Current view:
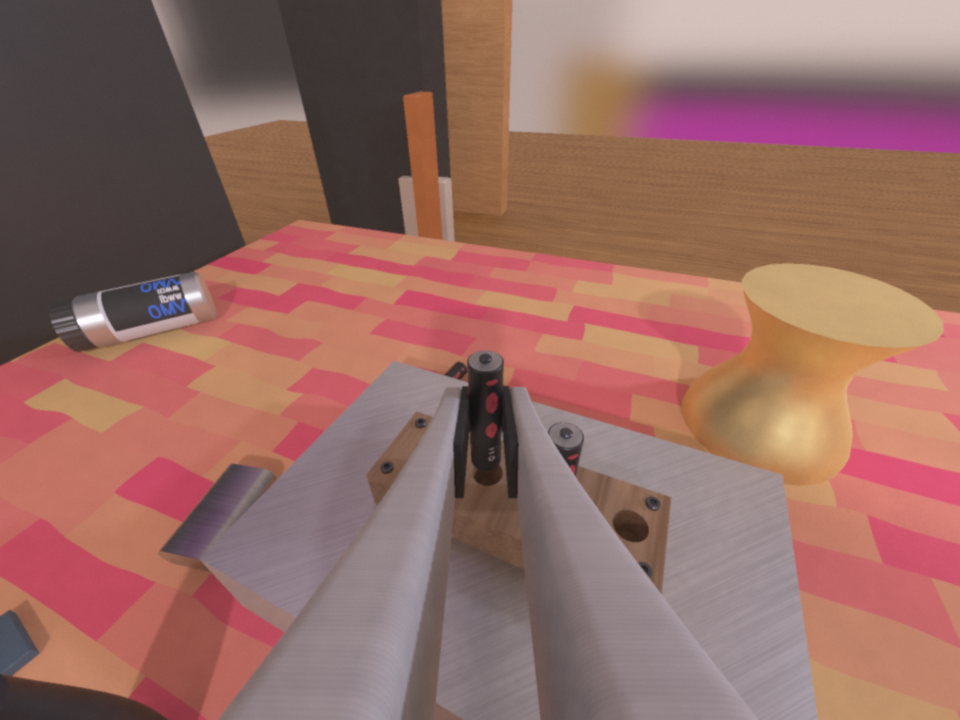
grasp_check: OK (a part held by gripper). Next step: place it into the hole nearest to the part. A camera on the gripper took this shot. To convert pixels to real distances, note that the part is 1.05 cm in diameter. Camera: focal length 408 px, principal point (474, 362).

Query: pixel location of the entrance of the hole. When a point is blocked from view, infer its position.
(487, 472)

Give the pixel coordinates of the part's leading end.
(485, 459)

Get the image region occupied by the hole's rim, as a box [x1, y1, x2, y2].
[472, 460, 503, 486]

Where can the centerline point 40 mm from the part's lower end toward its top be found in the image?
(485, 371)

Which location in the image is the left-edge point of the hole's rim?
(472, 472)

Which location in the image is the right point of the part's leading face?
(500, 459)

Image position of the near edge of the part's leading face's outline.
(485, 471)

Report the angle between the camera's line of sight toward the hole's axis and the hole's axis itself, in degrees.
36.2°

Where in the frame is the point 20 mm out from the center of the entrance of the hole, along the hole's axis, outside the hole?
(487, 435)

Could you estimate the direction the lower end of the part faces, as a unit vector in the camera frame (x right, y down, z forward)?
[0.02, 0.78, 0.62]

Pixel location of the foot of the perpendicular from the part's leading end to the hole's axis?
(487, 459)

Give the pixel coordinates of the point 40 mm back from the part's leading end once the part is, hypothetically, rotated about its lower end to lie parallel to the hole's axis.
(485, 371)

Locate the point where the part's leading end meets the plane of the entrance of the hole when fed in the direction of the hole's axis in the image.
(485, 471)

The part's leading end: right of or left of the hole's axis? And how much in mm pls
left, 0.6 mm

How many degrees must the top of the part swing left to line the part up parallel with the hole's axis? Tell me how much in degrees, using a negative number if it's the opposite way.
0.0
